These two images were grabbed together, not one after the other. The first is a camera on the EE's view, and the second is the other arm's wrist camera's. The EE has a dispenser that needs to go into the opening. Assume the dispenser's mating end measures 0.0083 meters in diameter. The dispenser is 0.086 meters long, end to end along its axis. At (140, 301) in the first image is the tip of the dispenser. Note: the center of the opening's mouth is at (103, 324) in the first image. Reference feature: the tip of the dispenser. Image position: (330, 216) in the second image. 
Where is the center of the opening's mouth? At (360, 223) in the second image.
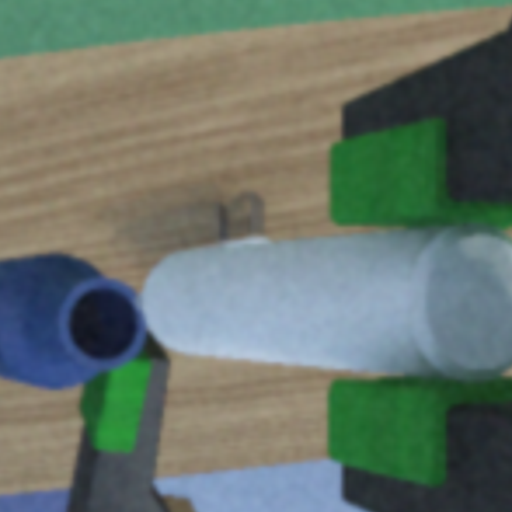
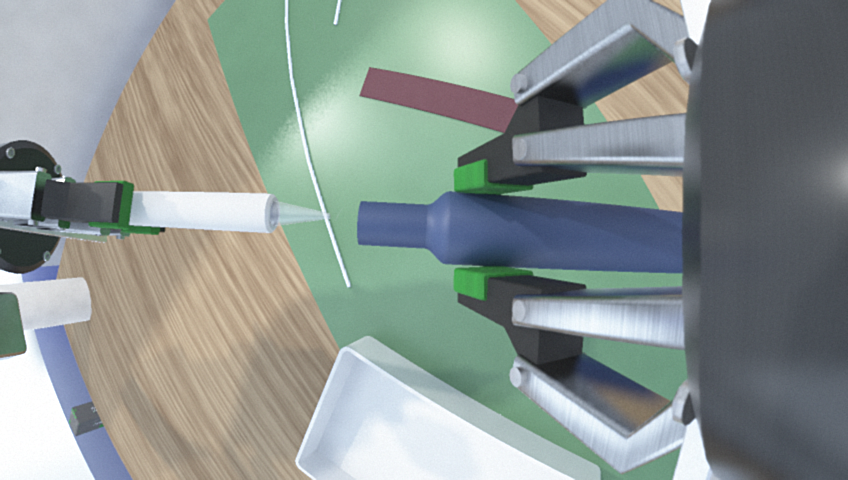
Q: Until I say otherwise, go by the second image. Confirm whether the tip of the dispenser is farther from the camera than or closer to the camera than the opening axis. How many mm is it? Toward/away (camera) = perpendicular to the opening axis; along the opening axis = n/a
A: 4 mm farther
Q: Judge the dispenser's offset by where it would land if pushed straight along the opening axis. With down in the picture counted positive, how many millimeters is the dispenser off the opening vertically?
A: -2 mm
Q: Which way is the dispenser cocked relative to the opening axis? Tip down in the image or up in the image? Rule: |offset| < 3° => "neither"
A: neither
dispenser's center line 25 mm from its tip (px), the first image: (205, 301)
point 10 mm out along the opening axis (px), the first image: (124, 325)
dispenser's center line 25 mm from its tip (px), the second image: (257, 212)
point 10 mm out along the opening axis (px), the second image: (328, 221)
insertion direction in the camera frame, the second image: [1.00, 0.06, 0.02]
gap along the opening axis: 10 mm
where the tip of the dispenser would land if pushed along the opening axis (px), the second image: (362, 217)
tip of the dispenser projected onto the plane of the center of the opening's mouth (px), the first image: (117, 301)
